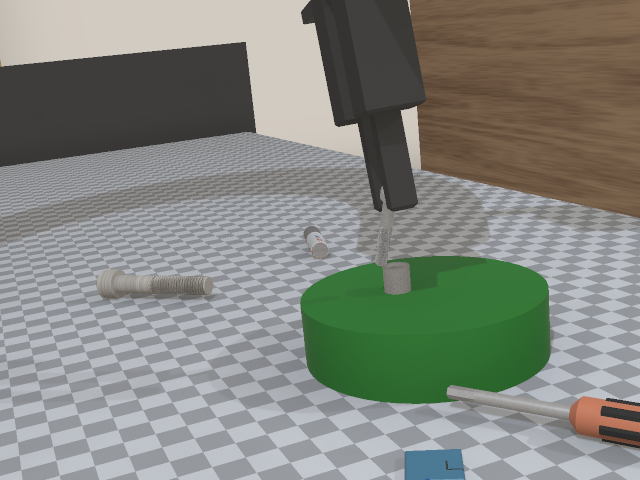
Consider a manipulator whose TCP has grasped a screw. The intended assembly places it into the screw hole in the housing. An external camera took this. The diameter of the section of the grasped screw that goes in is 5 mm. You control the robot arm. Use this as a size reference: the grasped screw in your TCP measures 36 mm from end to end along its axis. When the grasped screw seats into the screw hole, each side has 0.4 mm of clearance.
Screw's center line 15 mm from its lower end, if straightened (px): [377, 225]
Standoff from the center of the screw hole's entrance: 2.9 mm
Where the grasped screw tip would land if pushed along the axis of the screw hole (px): [381, 269]

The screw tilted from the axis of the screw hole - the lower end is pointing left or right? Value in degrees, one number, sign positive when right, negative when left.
-10.0

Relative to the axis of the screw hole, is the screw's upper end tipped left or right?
Right

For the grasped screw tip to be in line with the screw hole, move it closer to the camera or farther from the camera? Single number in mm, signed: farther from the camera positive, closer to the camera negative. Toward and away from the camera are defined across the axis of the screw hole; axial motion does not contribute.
3.8
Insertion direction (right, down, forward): [0.10, 0.97, 0.24]

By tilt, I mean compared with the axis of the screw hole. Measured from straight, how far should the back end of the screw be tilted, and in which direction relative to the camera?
26.4°, away from the camera
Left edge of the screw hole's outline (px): [388, 266]
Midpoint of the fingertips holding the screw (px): [396, 209]
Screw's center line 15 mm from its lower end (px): [385, 233]
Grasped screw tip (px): [380, 262]
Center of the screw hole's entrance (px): [395, 265]
